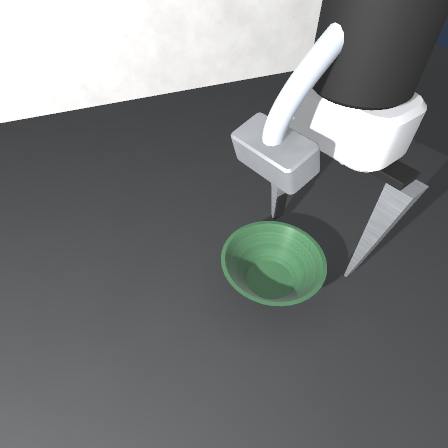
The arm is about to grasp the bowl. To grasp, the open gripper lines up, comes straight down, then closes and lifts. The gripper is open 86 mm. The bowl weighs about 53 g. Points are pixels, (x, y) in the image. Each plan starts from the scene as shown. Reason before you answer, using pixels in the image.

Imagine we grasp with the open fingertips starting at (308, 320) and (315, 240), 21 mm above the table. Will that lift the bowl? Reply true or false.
Way in: clear.
The fingers overlap it by 14 mm from their tips.
They meet a corner or a slope.
That's too steep for friction to hold.
Answer: false

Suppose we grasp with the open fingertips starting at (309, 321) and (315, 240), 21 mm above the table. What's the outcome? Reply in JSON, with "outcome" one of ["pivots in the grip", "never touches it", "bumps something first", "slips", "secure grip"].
Way in: clear.
The fingers overlap it by 14 mm from their tips.
They meet a corner or a slope.
That's too steep for friction to hold.
Answer: {"outcome": "slips"}
